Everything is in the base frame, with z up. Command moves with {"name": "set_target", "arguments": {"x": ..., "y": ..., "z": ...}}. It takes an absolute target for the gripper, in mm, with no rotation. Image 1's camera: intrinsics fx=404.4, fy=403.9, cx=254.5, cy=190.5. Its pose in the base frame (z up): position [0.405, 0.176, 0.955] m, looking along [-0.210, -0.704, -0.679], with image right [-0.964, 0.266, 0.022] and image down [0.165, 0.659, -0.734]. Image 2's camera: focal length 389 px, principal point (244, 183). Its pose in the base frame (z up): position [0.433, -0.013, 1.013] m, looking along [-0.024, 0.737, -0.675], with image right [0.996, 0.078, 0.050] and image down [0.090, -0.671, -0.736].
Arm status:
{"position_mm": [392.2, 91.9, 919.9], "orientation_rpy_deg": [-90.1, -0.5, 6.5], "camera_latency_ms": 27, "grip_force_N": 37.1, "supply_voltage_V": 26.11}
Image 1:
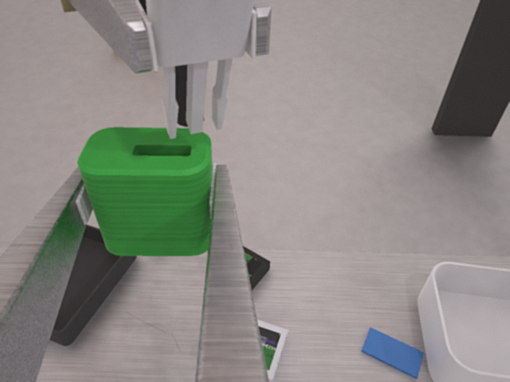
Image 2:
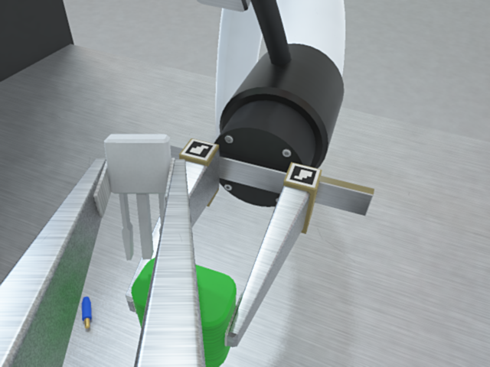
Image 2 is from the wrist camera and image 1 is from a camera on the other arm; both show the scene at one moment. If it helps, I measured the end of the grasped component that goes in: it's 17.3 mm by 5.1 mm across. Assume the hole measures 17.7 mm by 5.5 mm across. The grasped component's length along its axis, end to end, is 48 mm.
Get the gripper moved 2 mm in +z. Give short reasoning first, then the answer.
Now at [392.2, 91.9, 919.9]
Move by [0.0, 0.0, 2.0]
x: 392.2 + 0.0 = 392.2
y: 91.9 + 0.0 = 91.9
z: 919.9 + 2.0 = 921.9
=> {"name": "set_target", "arguments": {"x": 392.2, "y": 91.9, "z": 921.9}}
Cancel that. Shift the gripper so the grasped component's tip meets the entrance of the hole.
{"name": "set_target", "arguments": {"x": 402.3, "y": 88.6, "z": 910.8}}
